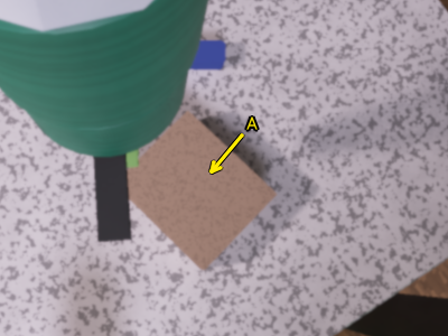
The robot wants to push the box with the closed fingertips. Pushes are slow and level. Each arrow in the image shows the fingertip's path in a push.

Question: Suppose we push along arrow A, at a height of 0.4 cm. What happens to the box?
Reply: It slides along with almost no turn.
